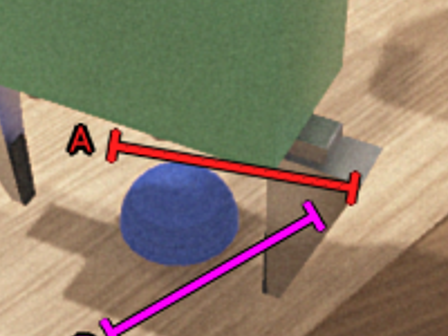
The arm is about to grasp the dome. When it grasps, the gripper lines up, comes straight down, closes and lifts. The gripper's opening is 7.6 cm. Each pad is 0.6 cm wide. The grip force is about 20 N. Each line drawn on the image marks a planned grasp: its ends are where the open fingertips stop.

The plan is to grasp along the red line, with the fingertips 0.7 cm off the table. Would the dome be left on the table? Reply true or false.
true
